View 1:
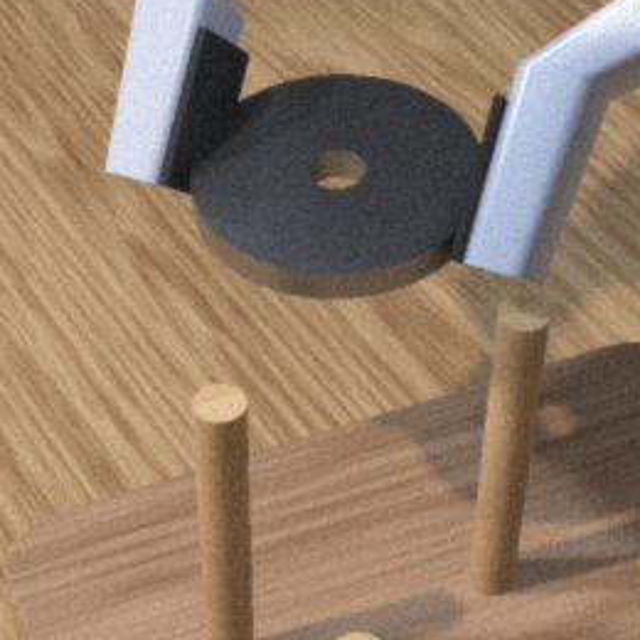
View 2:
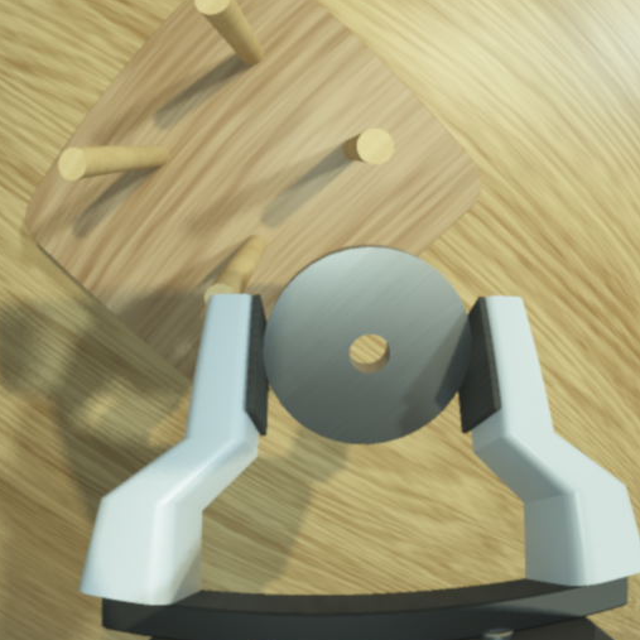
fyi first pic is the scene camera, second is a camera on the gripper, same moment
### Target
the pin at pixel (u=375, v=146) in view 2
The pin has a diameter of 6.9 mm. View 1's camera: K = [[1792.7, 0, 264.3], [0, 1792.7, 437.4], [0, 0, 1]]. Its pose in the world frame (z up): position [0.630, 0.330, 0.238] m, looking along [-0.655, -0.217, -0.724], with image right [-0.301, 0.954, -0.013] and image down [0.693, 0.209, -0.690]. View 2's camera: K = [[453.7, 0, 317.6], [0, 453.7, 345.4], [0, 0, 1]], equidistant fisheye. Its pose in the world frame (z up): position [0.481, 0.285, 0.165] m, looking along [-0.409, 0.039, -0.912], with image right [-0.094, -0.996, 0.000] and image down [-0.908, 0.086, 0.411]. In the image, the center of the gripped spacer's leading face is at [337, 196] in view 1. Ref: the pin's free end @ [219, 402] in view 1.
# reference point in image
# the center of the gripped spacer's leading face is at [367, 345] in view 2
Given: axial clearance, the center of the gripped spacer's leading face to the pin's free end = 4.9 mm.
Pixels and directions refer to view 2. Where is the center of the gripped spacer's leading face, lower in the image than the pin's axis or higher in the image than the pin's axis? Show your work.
Leading end at [367, 345], pin at [375, 146]
Gap along the axis ≈ 4.9 mm
Pushed straight on, it lands at [364, 335]
Its miss has a component of 191.5 px down in the image
Scale that way ≈ 5.04 px/mm
Offset = 191.5 / 5.04 = 38.0 mm
=> lower
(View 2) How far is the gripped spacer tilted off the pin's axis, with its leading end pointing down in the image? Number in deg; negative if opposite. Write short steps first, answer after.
Leading end at [367, 345]
10 mm back along its center line: [373, 364]
If it were straight, that would be at [372, 368]
The difference has a component of 3.9 px up in the image
At about 5.07 px/mm, that's 3.9 / 5.07 = 0.8 mm
Its rear end leans asin(0.8 / 10) = 5° that way, so its leading end points down in the image
=> +5
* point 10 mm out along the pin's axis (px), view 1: [216, 344]
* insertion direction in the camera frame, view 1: [0.01, 0.69, 0.72]
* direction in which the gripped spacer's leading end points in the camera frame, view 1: [0.05, 0.64, 0.77]
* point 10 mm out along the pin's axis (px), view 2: [383, 145]
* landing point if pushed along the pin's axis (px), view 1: [337, 224]
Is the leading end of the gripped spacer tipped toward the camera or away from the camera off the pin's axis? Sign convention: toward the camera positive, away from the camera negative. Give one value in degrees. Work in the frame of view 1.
-4
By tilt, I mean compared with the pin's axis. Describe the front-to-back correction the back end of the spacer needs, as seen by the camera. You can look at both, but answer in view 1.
Leaning away from the camera
